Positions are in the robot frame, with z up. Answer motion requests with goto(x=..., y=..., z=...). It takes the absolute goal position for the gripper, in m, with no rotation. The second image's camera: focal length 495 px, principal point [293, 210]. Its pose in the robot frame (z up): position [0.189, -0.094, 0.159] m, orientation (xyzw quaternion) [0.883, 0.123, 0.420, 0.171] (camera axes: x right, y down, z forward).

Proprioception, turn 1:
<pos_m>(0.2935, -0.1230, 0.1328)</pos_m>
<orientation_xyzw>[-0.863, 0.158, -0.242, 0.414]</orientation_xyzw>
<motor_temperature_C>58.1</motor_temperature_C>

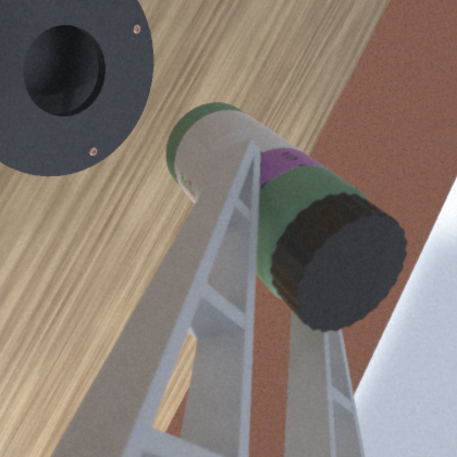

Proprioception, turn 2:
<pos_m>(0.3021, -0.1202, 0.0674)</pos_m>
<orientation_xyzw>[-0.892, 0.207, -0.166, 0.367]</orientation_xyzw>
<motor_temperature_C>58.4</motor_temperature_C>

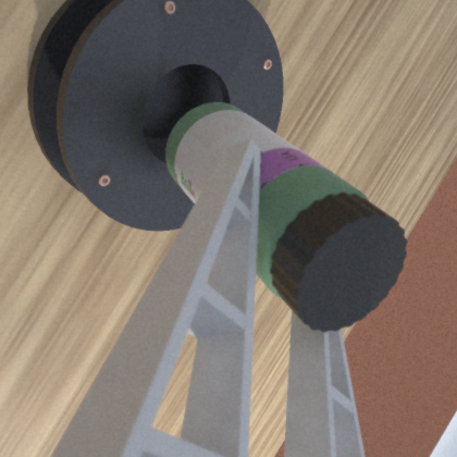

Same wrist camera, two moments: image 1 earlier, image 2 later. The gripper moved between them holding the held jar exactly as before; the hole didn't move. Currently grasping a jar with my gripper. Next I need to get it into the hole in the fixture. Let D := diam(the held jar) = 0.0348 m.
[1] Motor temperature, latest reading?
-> 58.4 C
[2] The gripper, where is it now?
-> (0.3021, -0.1202, 0.0674)
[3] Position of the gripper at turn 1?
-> (0.2935, -0.1230, 0.1328)
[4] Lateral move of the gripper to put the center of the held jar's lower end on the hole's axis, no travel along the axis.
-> goto(x=0.2995, y=-0.1133, z=0.0674)
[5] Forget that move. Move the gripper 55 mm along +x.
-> goto(x=0.3571, y=-0.1202, z=0.0674)
